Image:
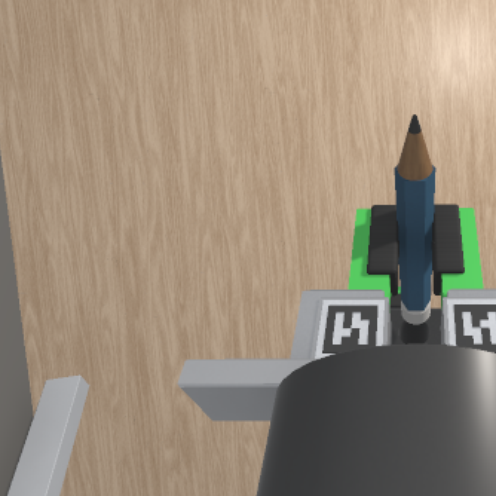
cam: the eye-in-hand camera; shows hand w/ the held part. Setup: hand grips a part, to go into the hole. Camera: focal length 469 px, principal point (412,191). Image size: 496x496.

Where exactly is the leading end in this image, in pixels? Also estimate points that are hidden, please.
(415,312)
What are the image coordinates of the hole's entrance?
(414,331)
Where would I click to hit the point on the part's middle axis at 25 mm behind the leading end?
(415,273)
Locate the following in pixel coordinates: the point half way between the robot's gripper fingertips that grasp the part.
(415,217)
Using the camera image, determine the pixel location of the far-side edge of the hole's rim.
(414,317)
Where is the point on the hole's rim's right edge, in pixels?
(429,331)
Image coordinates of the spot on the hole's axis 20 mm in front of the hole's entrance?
(413,303)
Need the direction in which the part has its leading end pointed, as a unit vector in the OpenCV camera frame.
[0.01, 0.70, 0.71]
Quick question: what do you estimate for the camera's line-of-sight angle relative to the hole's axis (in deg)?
28
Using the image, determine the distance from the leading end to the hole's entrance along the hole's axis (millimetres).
9
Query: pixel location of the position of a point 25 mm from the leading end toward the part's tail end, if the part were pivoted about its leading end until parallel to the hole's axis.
(415,273)
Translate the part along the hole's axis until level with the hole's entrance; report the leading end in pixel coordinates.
(416,325)
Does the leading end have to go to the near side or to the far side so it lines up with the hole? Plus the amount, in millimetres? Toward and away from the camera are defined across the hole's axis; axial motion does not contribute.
3 mm to the near side
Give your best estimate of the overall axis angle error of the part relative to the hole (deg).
0
